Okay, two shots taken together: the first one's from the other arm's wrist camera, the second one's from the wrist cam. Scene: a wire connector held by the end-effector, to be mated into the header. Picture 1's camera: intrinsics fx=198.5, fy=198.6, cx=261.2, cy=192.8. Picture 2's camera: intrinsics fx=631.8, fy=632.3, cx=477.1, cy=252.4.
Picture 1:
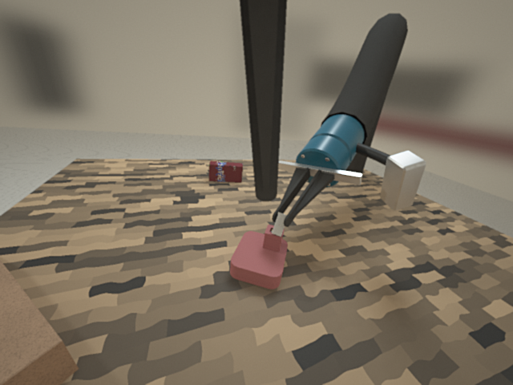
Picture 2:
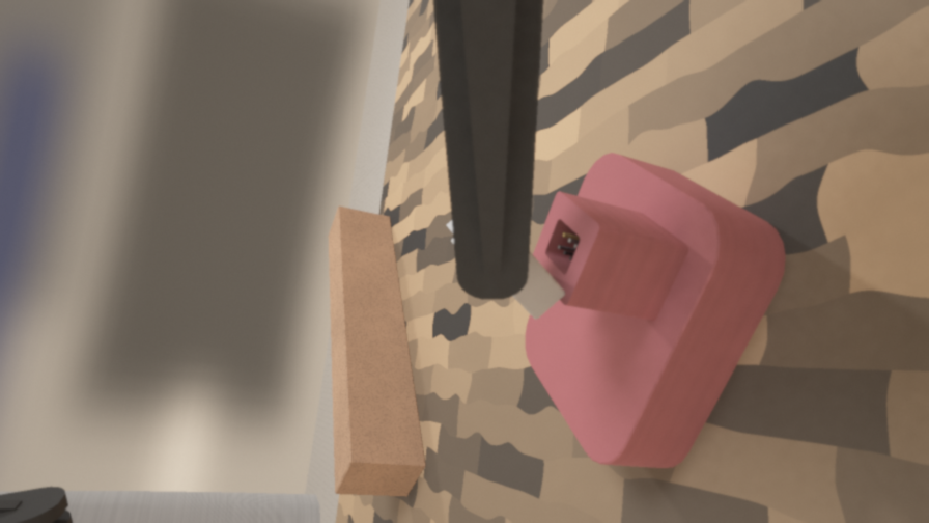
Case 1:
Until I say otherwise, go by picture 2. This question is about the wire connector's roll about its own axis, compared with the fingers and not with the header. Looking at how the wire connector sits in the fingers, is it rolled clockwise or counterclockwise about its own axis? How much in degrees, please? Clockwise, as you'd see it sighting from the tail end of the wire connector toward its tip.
27° counterclockwise
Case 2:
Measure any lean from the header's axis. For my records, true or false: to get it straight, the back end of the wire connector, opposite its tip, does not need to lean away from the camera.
False
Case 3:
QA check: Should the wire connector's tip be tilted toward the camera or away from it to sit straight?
The tip should be tilted 20° toward the camera.
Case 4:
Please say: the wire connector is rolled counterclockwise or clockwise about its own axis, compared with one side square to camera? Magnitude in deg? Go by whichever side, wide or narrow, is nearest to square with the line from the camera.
1° clockwise
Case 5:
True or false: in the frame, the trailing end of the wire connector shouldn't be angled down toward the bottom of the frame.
False
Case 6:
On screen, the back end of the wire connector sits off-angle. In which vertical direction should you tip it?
Down
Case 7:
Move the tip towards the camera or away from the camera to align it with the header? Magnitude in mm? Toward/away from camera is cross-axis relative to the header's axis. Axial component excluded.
0.6 mm towards
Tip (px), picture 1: (276, 234)
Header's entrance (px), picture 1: (274, 230)
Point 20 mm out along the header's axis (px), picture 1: (277, 216)
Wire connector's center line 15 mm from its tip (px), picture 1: (280, 222)
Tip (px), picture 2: (539, 293)
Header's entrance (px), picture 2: (561, 246)
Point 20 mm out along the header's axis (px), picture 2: (477, 227)
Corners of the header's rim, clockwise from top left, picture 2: (558, 217), (581, 238), (565, 276), (544, 253)
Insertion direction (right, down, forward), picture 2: [0.90, 0.18, 0.39]
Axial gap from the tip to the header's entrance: 2.7 mm
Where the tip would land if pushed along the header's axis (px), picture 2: (550, 295)
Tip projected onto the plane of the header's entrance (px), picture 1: (276, 236)
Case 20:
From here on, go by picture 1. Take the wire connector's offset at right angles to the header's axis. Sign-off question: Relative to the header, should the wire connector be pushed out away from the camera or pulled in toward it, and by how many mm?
Out away from the camera, 10.6 mm
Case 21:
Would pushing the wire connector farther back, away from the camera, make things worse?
No
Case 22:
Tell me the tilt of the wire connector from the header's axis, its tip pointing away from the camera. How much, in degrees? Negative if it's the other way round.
-32
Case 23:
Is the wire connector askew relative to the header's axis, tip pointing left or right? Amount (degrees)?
9° left
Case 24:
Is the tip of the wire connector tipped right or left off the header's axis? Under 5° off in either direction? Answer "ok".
Left
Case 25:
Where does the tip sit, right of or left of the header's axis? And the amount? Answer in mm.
2.7 mm right
